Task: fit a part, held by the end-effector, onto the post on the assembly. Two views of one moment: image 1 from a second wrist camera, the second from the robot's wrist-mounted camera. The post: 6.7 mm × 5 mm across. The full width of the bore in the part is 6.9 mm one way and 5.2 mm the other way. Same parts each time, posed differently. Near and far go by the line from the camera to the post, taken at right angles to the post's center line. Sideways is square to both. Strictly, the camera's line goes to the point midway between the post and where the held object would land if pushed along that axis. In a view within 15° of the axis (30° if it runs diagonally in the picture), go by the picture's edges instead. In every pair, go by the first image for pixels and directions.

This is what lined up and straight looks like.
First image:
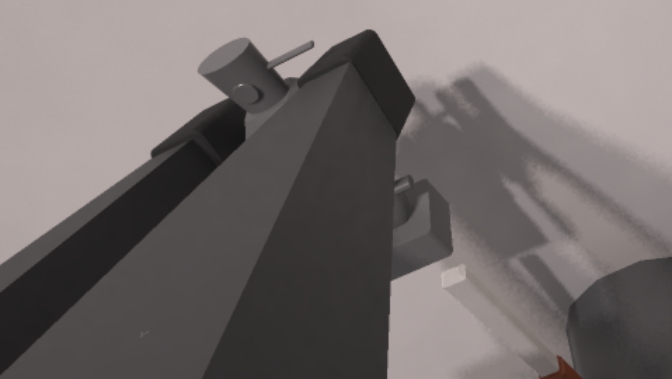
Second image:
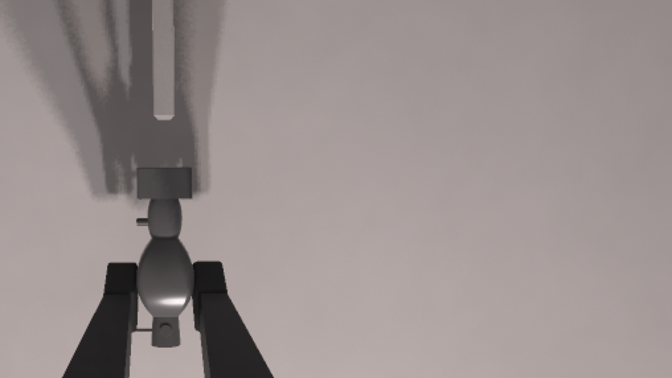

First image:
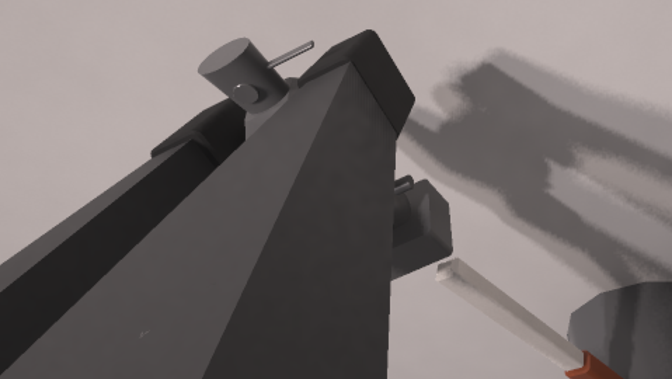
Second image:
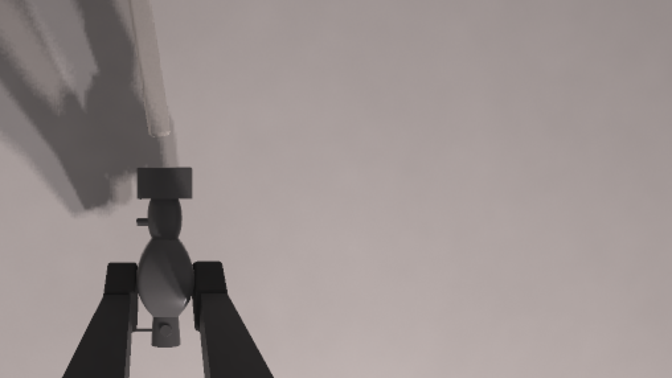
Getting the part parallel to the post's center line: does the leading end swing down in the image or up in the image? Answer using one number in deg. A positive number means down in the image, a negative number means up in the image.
-5
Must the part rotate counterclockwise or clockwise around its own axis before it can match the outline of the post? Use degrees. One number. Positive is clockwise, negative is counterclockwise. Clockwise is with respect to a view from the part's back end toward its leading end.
10
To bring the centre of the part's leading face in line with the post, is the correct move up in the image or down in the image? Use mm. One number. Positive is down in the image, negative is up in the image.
1.1
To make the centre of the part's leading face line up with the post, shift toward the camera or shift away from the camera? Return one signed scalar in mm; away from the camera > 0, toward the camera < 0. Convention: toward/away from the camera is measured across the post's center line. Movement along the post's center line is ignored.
-1.0
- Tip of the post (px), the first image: (444, 266)
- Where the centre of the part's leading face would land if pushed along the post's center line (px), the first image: (445, 261)

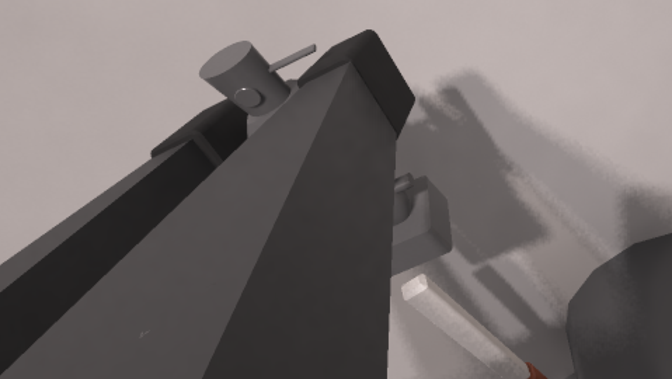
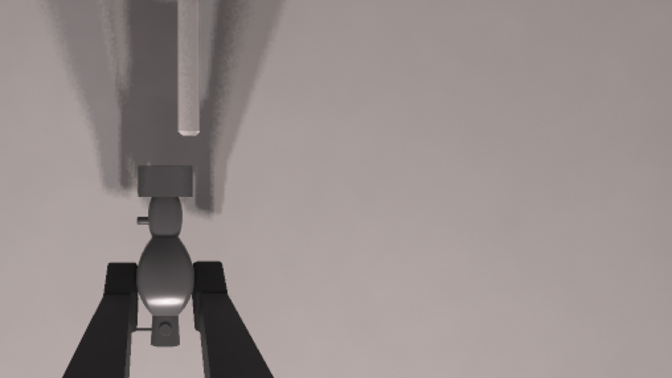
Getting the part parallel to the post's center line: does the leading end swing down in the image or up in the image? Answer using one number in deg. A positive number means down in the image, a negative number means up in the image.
1
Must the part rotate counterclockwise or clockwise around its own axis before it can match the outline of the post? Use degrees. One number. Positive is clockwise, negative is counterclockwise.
-11
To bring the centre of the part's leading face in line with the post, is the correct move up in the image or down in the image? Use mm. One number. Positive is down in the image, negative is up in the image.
8.8
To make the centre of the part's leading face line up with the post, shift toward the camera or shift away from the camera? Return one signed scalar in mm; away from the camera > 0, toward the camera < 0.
0.8
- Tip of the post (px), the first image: (411, 284)
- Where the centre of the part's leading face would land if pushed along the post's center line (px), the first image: (438, 257)
